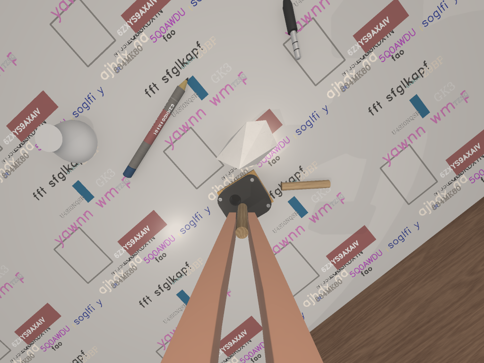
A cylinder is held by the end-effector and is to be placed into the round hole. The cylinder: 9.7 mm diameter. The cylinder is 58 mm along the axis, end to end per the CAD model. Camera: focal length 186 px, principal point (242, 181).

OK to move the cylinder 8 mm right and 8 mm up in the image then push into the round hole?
Not yet. That move goes the wrong way. Swing the cylinder's rear end 2.3 degrees left and 3.4 degrees up in the image, pivoting on its leading end. Shift the cylinder 8 mm left and 8 mm up in the image. Then slide it straight in.
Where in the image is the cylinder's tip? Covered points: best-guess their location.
(242, 207)
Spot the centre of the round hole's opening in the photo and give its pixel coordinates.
(235, 200)
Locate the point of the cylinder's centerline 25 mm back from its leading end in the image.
(242, 216)
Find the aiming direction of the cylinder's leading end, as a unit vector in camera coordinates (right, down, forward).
[0.01, -0.19, 0.98]
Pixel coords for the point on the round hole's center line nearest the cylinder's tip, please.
(235, 200)
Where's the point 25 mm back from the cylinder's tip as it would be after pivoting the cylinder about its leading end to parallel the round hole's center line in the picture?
(241, 214)
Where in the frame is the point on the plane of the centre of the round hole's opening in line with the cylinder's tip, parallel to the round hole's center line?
(242, 207)
